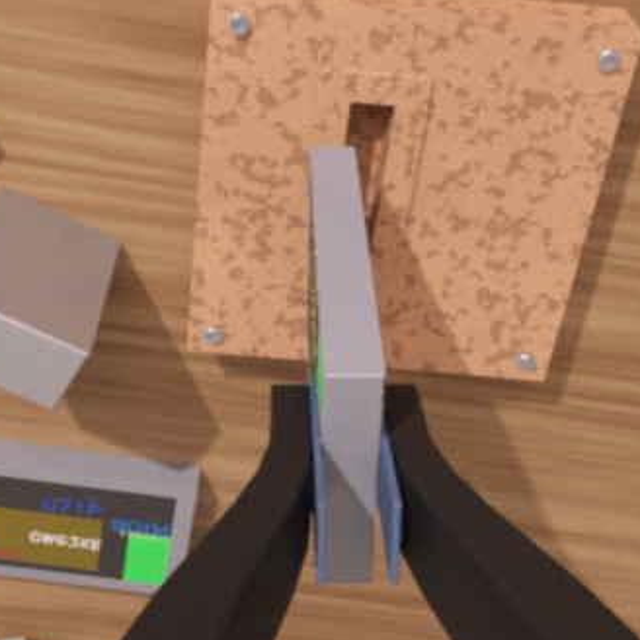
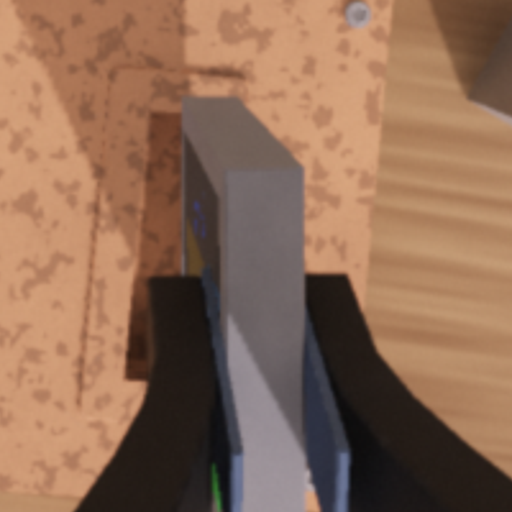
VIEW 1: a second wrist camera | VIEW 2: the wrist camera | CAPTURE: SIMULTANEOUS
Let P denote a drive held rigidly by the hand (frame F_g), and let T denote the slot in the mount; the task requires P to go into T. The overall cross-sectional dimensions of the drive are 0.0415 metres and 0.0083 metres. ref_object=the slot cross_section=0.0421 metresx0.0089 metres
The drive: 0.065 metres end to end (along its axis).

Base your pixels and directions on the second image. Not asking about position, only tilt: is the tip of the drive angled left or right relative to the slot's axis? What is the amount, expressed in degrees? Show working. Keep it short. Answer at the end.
Tip at (209, 235)
50 mm back along its center line: (248, 330)
If it were straight, that would be at (255, 331)
The difference has a component of 7.3 px left
At about 8.85 px/mm, that's 7.3 / 8.85 = 0.8 mm
Its rear end leans asin(0.8 / 50) = 1° that way, so its tip points right
Answer: 1° right
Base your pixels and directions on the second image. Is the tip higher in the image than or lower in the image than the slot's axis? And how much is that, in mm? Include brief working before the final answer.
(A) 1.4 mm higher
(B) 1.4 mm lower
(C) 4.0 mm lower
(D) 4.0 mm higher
Tip at (209, 235), slot at (164, 247)
Gap along the axis ≈ 9.9 mm
Pushed straight in, it lands at (202, 221)
Its miss has a component of 25.7 px up in the image
Scale that way ≈ 6.41 px/mm
Offset = 25.7 / 6.41 = 4.0 mm
Answer: D
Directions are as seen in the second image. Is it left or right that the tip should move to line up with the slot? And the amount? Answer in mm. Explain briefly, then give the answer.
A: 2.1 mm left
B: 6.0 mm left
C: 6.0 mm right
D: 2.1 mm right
Tip at (209, 235), slot at (164, 247)
Gap along the axis ≈ 9.9 mm
Pushed straight in, it lands at (202, 221)
Its miss has a component of 38.4 px right
Scale that way ≈ 6.39 px/mm
Offset = 38.4 / 6.39 = 6.0 mm
Answer: B
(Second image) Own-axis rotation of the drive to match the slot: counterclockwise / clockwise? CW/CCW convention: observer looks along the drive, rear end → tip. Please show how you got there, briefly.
Across its tip, its midline runs from (181, 235) to (236, 234)
Matched to the slot, that would run from (181, 232) to (236, 237)
So it's rolled about 6° counterclockwise
Answer: Clockwise
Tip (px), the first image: (329, 239)
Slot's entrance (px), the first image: (358, 197)
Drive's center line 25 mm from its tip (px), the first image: (335, 316)
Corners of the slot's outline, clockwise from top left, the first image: (350, 101), (395, 105), (365, 283), (324, 279)
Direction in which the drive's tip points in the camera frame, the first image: [0.00, -0.50, 0.87]
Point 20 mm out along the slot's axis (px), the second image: (174, 279)
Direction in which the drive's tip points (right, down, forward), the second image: [-0.06, 0.00, 1.00]
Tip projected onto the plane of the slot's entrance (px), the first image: (328, 213)
